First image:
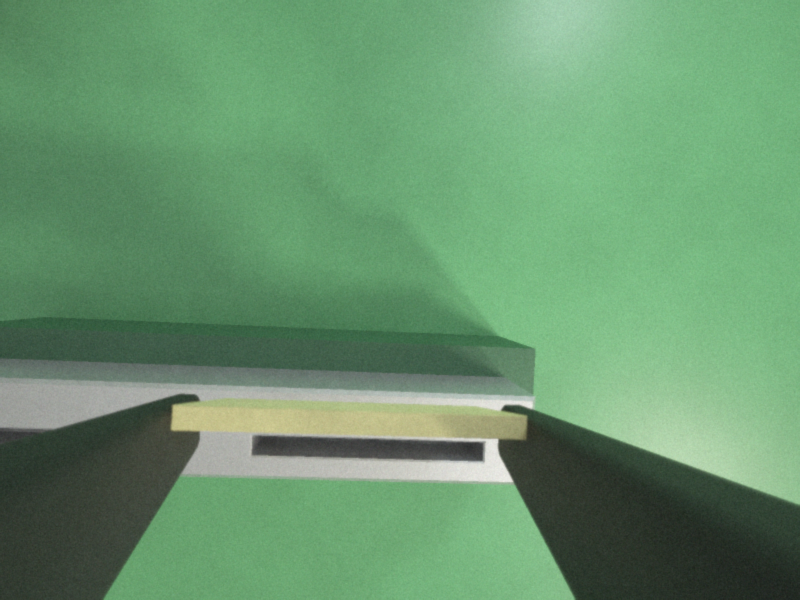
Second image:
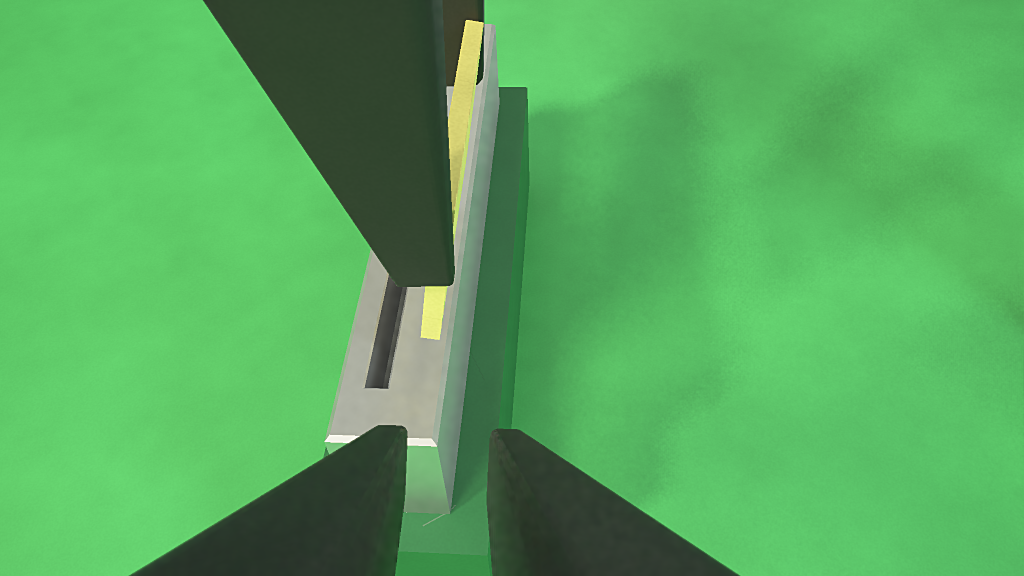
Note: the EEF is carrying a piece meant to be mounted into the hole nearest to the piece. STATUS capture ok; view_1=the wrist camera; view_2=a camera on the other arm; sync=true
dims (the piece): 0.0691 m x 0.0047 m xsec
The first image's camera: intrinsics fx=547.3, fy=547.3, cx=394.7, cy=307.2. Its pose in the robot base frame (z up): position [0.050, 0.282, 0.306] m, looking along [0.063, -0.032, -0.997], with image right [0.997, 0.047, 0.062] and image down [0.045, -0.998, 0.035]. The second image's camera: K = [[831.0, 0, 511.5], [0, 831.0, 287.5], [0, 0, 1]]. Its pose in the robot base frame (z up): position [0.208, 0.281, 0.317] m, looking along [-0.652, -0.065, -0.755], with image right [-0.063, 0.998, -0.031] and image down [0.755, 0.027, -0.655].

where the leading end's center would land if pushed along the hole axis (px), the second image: (450, 270)
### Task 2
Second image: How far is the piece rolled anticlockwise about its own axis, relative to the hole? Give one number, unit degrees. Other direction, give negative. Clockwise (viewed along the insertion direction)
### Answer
0
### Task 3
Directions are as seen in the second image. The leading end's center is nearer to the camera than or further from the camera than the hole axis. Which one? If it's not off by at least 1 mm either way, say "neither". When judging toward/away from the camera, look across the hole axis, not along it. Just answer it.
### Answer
further
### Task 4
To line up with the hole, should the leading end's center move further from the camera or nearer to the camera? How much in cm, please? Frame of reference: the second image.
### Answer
nearer, 0.16 cm
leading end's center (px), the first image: (352, 410)
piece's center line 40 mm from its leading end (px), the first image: (353, 420)
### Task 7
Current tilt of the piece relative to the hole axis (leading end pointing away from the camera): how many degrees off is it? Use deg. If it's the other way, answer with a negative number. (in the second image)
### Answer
3
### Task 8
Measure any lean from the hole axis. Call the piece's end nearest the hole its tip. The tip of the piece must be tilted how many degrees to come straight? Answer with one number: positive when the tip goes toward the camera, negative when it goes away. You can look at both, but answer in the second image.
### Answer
+3°
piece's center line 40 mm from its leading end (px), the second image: (458, 124)
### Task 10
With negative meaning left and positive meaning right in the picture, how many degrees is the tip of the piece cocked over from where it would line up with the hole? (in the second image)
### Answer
-9°
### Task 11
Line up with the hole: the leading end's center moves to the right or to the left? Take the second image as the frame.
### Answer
left
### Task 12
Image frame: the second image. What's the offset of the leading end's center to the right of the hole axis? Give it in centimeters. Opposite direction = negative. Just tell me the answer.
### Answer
1.56
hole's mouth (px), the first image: (369, 449)
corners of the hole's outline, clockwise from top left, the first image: (251, 435), (484, 442), (483, 462), (251, 455)
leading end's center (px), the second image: (446, 237)
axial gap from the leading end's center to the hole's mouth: 1.34 cm
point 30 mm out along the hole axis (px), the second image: (381, 206)
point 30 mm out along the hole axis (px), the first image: (370, 484)
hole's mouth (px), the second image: (396, 283)
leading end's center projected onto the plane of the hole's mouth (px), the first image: (353, 400)
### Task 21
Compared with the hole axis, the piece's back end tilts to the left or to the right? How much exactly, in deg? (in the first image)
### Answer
right, 1 degree
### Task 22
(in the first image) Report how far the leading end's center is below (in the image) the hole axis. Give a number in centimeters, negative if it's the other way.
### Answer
-1.49
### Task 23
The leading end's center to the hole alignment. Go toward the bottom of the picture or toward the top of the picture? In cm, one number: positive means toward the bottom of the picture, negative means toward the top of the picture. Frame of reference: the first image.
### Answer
1.49
